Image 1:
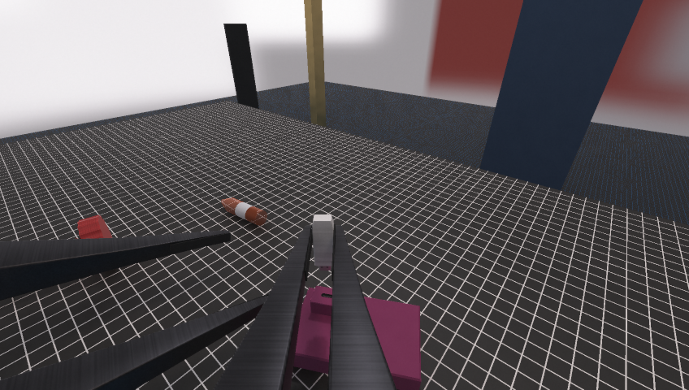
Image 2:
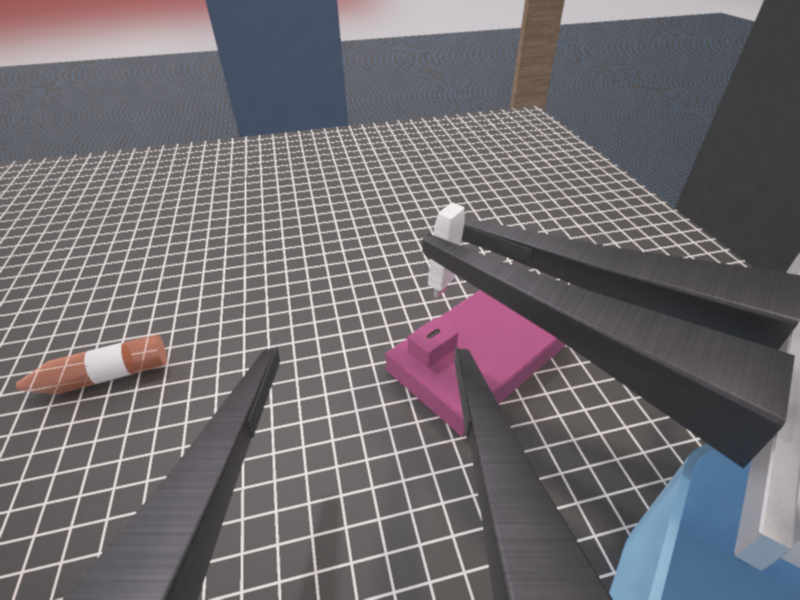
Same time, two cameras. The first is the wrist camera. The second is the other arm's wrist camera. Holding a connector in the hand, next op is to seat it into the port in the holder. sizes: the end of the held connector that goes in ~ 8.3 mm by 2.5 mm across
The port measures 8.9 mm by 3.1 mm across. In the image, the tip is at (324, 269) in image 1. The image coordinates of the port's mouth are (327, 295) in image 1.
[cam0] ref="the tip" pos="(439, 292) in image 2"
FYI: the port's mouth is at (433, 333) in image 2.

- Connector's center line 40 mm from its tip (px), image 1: (322, 222)
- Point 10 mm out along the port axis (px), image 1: (326, 285)
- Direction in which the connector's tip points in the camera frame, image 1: [-0.01, 0.82, 0.57]
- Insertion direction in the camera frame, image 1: [0.00, 0.86, 0.51]
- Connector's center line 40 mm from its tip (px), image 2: (450, 219)
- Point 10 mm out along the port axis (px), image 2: (434, 319)
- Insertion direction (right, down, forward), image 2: [0.01, 0.75, 0.66]
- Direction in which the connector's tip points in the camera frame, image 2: [-0.04, 0.72, 0.69]
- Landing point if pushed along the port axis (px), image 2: (437, 336)
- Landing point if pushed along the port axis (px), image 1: (326, 298)
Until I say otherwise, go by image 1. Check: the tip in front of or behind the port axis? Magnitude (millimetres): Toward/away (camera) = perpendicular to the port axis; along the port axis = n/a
In front, 3 mm
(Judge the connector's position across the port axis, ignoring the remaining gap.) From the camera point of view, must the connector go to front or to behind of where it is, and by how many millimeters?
To behind, 3 mm
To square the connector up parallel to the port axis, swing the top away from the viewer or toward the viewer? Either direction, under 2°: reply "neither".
Away
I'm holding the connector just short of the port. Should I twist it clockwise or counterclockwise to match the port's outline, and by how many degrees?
Clockwise, 11.8 degrees.
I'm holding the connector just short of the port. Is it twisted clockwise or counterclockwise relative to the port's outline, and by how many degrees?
Counterclockwise, 11.8 degrees.
